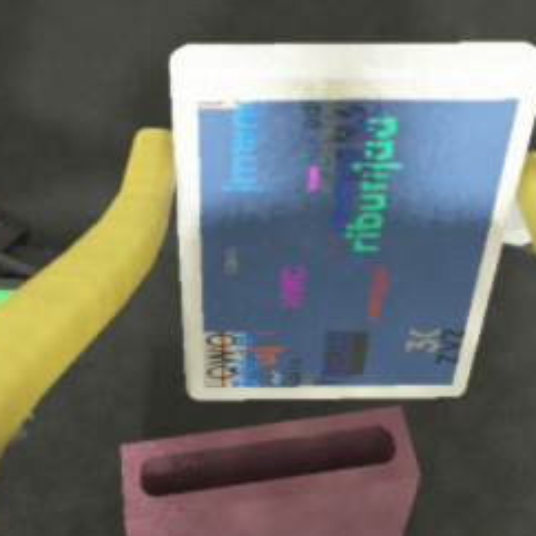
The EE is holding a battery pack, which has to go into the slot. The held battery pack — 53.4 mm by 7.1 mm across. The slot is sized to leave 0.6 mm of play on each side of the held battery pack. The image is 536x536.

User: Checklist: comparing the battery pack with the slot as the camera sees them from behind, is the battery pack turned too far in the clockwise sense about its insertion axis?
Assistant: Yes
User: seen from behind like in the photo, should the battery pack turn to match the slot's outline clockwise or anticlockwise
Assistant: anticlockwise
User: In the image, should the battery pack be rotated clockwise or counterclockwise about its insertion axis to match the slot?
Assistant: counterclockwise
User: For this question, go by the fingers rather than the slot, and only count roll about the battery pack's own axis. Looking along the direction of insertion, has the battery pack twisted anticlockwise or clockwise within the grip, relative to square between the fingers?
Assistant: anticlockwise
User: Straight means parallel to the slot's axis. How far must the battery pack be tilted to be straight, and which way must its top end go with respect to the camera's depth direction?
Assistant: 3 degrees, top end toward the camera
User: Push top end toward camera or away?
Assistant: toward
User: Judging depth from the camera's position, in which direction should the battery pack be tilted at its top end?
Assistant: Toward the camera's position
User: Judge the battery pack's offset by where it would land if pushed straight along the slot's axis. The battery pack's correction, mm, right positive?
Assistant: -9.4 mm
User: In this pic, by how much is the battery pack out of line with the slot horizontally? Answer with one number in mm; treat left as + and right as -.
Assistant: -9.4 mm
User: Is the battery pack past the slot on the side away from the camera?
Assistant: Yes
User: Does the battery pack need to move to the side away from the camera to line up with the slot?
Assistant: No
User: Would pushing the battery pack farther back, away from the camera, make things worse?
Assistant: Yes
